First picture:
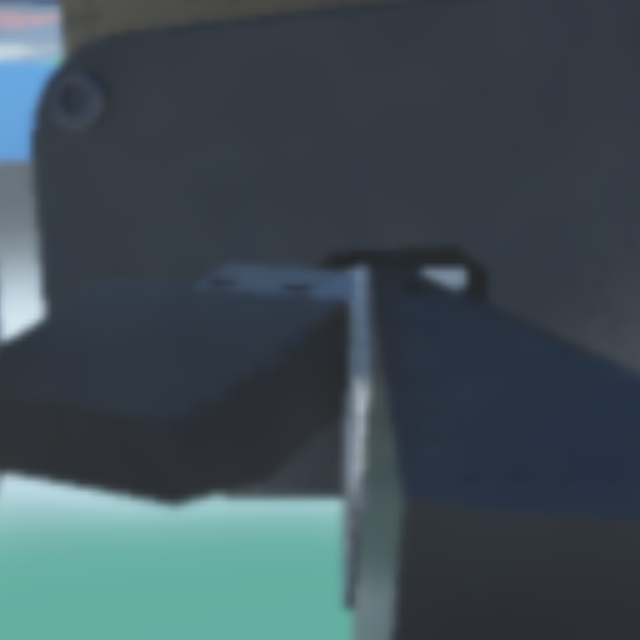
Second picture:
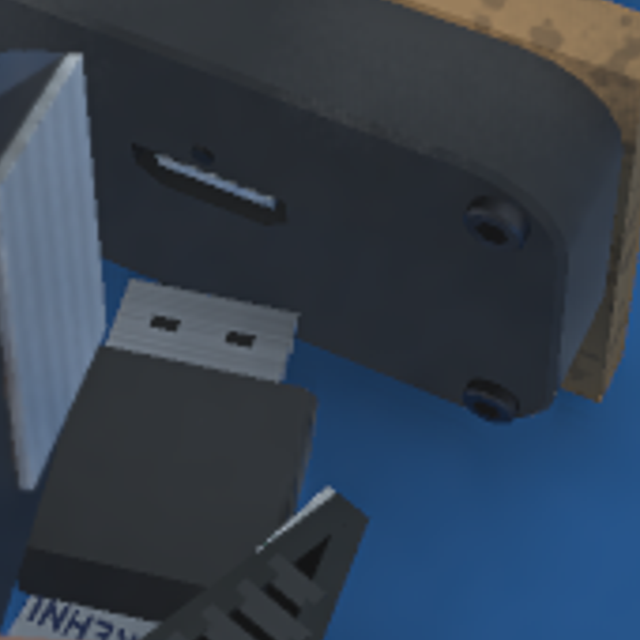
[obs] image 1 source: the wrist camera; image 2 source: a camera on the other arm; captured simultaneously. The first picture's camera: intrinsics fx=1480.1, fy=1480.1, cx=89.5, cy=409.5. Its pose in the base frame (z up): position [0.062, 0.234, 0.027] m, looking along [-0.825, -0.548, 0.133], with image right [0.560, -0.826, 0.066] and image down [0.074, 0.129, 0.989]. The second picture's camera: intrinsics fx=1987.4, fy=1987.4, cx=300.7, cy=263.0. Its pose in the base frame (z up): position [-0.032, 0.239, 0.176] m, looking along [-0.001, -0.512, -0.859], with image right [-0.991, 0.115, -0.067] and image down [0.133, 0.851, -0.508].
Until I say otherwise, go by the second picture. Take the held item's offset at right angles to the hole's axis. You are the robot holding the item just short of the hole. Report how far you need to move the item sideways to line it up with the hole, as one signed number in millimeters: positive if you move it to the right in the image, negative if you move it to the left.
-5.5 mm
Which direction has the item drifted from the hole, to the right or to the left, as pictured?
It has drifted to the right.
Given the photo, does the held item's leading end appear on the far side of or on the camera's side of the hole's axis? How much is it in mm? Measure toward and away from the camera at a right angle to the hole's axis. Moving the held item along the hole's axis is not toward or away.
camera's side, 2.1 mm
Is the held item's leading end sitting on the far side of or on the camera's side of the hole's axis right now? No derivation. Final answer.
camera's side
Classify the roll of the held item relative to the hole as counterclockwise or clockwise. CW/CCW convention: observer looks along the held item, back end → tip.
clockwise
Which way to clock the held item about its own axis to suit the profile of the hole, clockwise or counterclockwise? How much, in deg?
counterclockwise, 4°
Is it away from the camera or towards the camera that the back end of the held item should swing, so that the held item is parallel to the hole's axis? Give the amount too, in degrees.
away, 20°
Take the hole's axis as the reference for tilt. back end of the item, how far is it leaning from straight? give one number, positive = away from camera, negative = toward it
-20°
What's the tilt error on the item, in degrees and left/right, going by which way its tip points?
9° left
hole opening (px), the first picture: [394, 281]
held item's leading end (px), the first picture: [289, 294]
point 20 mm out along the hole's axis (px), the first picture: [337, 301]
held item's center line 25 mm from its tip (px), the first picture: [103, 425]
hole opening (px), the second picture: [210, 188]
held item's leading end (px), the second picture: [213, 312]
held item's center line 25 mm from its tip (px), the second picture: [133, 554]
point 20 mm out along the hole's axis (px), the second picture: [94, 379]
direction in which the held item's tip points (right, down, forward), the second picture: [0.20, -0.69, 0.69]
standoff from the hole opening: 10.5 mm
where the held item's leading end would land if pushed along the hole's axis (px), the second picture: [272, 213]
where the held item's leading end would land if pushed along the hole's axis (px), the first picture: [322, 284]
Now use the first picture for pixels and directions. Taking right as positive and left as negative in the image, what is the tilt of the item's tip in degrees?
14°
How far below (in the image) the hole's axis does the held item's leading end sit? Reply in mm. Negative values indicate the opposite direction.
0.4
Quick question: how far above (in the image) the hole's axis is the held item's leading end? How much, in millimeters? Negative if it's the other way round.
-0.4
